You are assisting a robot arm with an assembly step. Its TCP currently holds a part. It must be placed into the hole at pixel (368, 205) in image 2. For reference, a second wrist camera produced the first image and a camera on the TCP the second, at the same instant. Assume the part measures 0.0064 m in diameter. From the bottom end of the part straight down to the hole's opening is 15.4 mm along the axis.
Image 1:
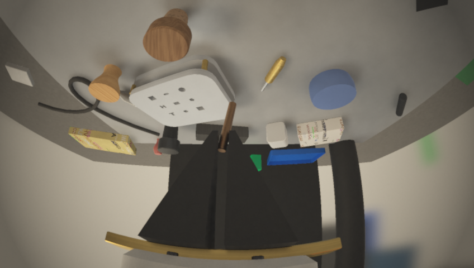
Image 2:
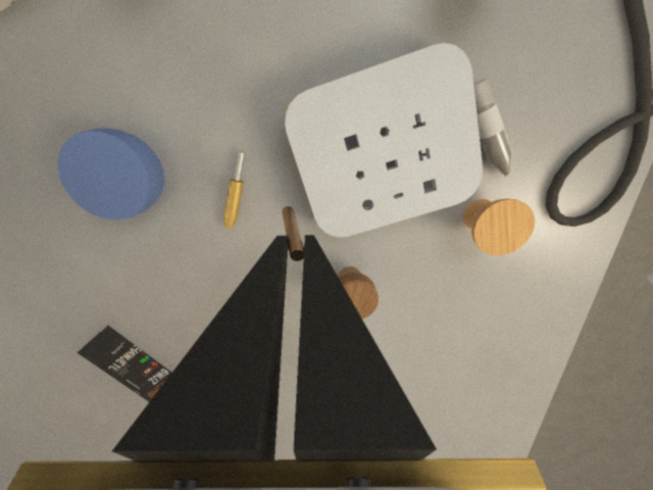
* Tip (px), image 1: [232, 103]
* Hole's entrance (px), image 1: [182, 89]
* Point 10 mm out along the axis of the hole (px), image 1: [180, 99]
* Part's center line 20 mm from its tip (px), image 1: [227, 123]
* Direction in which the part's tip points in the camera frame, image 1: [0.17, -0.85, 0.50]
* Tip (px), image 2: [287, 211]
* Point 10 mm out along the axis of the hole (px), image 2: [371, 209]
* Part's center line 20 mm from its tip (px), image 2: [291, 229]
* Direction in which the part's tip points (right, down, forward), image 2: [-0.18, -0.50, 0.85]
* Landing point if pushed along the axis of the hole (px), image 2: [290, 204]
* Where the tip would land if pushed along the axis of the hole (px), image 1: [232, 88]
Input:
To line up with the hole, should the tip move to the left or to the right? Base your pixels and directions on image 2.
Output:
Right
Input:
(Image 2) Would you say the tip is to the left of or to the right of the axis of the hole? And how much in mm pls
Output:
Left, 44.8 mm
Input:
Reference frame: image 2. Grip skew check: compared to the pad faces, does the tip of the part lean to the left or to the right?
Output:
Left
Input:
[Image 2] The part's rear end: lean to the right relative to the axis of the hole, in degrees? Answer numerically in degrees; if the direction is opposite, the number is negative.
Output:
+10
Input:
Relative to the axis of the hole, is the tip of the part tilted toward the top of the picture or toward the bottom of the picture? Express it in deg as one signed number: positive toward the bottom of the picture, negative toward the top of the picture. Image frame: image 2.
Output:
-9
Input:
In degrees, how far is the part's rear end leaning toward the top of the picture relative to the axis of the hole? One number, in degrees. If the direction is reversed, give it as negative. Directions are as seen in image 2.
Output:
-9
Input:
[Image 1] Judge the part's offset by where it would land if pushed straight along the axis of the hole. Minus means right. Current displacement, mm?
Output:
-44.0 mm
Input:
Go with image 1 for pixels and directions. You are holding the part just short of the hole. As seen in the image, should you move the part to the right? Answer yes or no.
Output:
No
